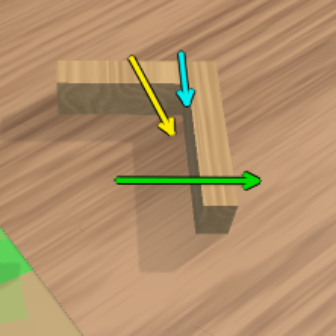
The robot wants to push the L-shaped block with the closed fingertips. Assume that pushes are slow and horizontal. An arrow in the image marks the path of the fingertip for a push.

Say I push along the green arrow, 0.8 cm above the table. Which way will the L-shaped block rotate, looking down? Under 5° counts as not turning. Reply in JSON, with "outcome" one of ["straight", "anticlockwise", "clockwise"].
{"outcome": "anticlockwise"}
